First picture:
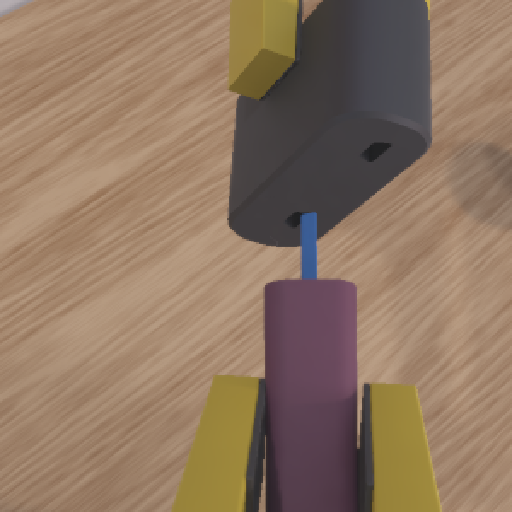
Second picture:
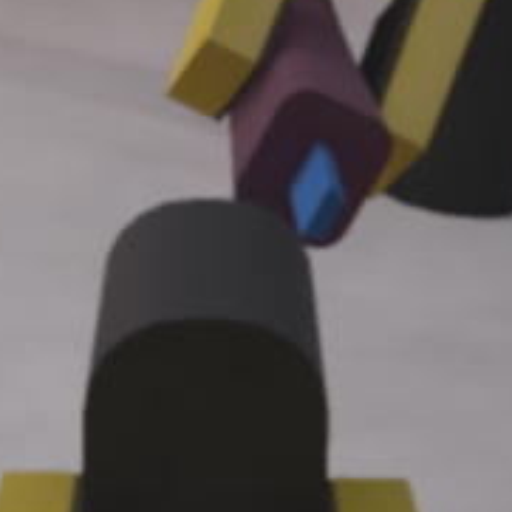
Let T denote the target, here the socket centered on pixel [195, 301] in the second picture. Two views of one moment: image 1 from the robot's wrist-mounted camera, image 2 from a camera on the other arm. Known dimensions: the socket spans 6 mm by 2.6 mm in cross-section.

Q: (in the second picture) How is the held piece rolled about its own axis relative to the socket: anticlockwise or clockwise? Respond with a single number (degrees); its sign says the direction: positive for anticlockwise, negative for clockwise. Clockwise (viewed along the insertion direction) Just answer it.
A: 27
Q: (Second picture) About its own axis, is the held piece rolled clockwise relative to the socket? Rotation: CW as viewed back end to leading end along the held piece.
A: no
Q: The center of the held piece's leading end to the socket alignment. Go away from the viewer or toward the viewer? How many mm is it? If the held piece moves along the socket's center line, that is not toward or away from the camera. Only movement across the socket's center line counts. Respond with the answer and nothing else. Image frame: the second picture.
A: away, 0.9 mm
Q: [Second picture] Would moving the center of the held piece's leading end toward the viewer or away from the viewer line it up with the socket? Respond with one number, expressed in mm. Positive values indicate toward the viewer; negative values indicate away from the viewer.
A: -0.9
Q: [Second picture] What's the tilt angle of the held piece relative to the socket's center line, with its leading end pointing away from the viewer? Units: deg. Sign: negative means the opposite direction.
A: 1
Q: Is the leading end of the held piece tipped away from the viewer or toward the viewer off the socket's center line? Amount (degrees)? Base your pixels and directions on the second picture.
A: away, 1°
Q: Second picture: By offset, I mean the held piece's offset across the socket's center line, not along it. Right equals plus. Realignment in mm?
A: -10.7 mm
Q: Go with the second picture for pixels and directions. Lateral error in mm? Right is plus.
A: 10.7 mm
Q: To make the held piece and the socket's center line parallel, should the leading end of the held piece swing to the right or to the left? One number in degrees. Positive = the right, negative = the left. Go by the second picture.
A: -2
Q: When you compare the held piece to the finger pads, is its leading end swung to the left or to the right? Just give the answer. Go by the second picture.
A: right
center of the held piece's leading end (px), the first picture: (308, 221)
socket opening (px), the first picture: (374, 151)
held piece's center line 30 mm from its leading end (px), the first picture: (311, 452)
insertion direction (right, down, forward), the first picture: [0.02, -0.87, 0.48]
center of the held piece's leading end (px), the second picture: (324, 216)
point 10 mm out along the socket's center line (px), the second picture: (197, 252)
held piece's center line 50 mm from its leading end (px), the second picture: (281, 46)
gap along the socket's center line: 14.4 mm
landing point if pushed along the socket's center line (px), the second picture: (334, 283)
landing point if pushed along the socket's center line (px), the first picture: (312, 125)
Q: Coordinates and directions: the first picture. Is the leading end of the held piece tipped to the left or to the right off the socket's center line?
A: left
